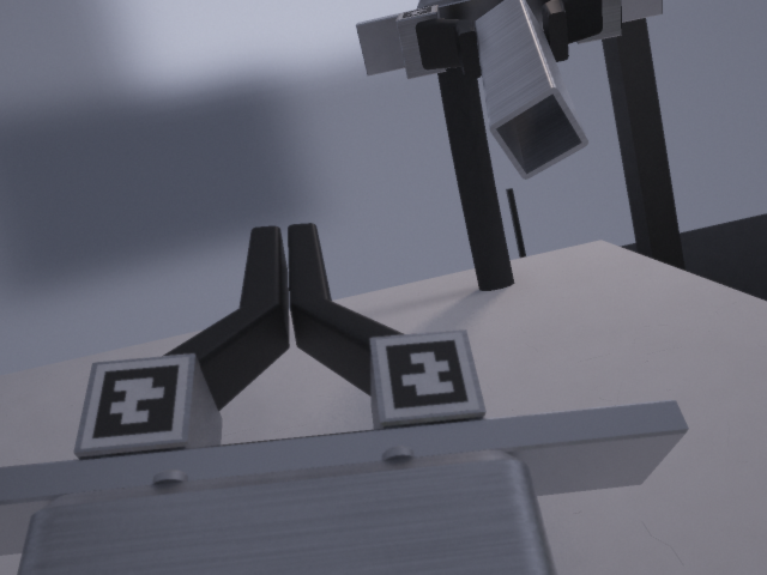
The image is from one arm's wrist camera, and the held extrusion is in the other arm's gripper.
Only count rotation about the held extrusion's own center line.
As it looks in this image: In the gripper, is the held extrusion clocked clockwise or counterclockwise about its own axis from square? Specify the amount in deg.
Counterclockwise, 23.8°

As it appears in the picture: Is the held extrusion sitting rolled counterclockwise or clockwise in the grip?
Counterclockwise
